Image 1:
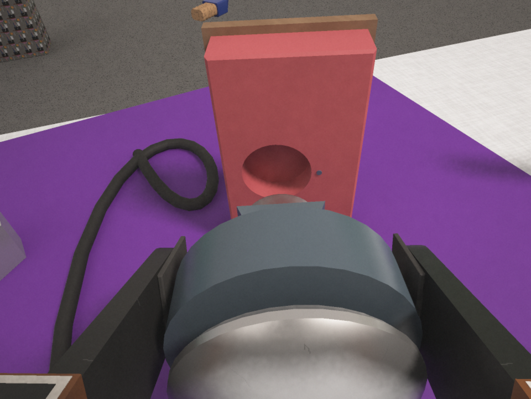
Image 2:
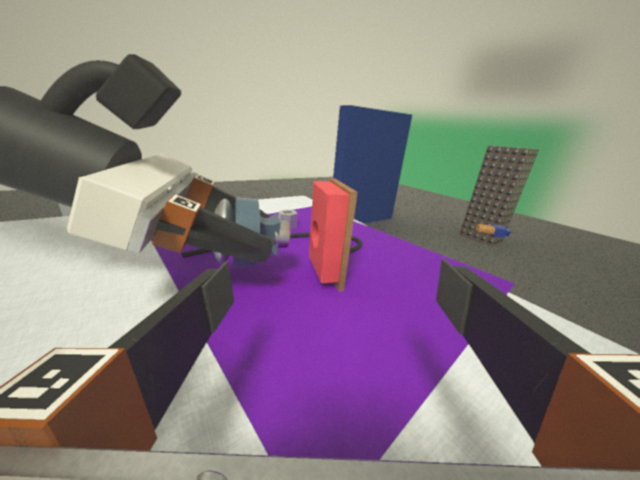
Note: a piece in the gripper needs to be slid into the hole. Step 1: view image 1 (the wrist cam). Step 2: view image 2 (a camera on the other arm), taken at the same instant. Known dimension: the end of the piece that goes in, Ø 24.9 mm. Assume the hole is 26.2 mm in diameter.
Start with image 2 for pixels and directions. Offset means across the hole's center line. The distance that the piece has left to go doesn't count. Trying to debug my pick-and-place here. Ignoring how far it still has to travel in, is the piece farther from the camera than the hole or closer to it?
Closer
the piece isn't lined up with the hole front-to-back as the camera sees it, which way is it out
forward, toward the camera
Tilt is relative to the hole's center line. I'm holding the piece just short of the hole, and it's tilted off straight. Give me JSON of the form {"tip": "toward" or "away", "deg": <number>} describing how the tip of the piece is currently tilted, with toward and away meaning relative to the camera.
{"tip": "away", "deg": 6}
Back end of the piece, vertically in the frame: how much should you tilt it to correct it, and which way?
4°, down
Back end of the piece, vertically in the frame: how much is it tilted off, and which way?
4°, up
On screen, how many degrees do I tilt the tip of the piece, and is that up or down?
4°, up
